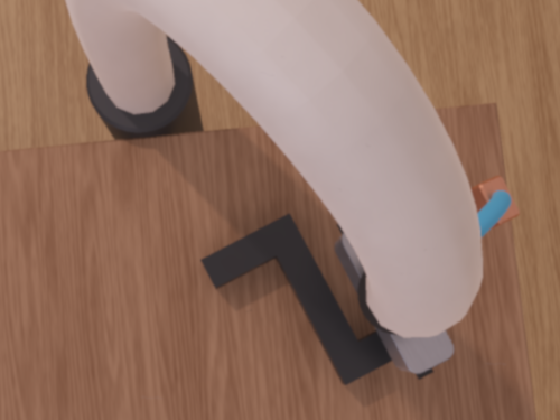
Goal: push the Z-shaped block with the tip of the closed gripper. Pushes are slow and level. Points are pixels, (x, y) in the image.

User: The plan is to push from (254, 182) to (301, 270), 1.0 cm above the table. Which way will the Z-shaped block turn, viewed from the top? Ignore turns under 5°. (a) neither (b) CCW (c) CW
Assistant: a
